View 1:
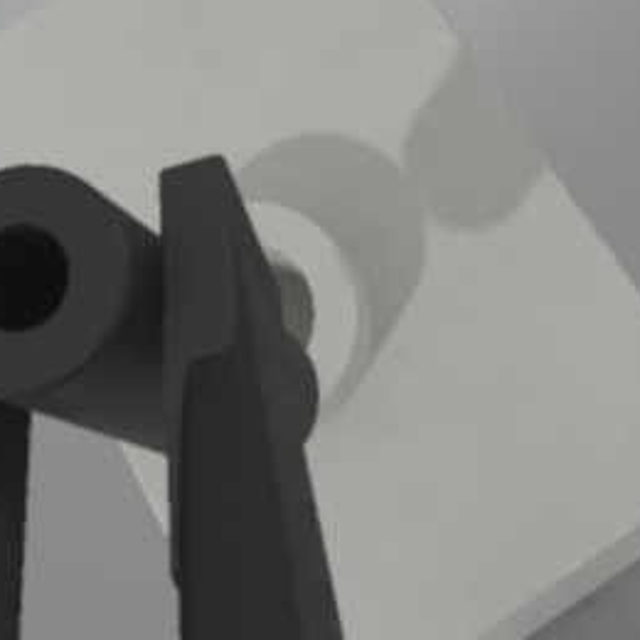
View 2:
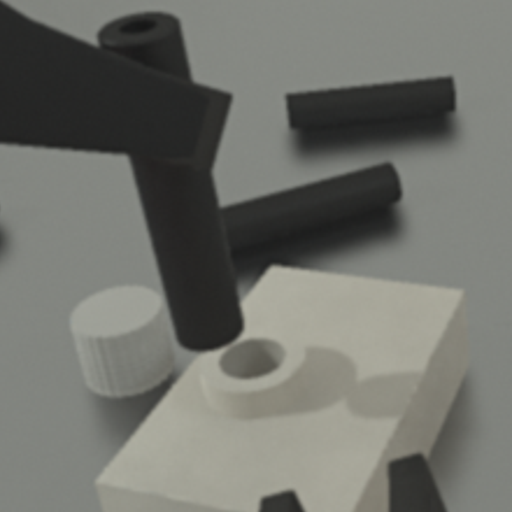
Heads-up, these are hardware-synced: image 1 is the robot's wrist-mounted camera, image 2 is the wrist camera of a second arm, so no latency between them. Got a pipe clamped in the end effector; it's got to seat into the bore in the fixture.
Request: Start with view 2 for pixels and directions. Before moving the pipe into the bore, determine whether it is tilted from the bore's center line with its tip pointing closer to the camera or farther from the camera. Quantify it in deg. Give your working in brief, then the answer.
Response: Tip at (210, 329)
50 mm back along its center line: (166, 143)
If it were straight, that would be at (172, 136)
The difference has a component of 5.5 px closer to the camera
At about 1.91 px/mm, that's 5.5 / 1.91 = 2.9 mm
Its rear end leans asin(2.9 / 50) = 3° that way, so its tip points farther from the camera
So: 3 degrees farther
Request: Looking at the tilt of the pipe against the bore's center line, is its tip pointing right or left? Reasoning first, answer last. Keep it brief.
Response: Tip at (210, 329)
50 mm back along its center line: (166, 143)
If it were straight, that would be at (172, 136)
The difference has a component of 7.4 px left
At about 4.88 px/mm, that's 7.4 / 4.88 = 1.5 mm
Its rear end leans asin(1.5 / 50) = 2° that way, so its tip points right
So: Right
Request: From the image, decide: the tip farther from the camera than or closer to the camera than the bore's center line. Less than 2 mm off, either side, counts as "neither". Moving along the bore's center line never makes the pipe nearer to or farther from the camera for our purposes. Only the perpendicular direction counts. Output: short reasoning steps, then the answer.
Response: View 2: tip at (210, 329), bore at (252, 358)
View 1: tip at (244, 395), bore at (244, 315)
Let g be the gap along the axis, d the offset away from view 2's camera, and s the offset to the right in view 2
s ≈ -8.6 mm
In view 2 it looks 8.4 mm out along the axis: 0.81 g + 0.59 d + 0.01 s = 8.4
In view 1 it looks -4.9 mm out along the axis: 0.31 g + 0.93 d + 0.21 s = -4.9
Solving: g = 17.0 mm, d = -9.0 mm
So: Closer
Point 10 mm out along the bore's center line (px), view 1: (222, 298)
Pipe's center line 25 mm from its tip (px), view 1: (188, 366)
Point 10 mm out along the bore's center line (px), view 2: (246, 325)
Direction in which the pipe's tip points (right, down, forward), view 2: [0.08, 0.84, 0.53]
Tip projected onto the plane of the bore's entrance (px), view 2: (221, 387)
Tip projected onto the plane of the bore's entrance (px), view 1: (281, 420)
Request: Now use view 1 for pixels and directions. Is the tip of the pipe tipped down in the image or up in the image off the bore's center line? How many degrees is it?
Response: 3 degrees up
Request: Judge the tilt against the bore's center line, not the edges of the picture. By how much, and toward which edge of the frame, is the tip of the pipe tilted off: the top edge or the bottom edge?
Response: 3° toward the top edge
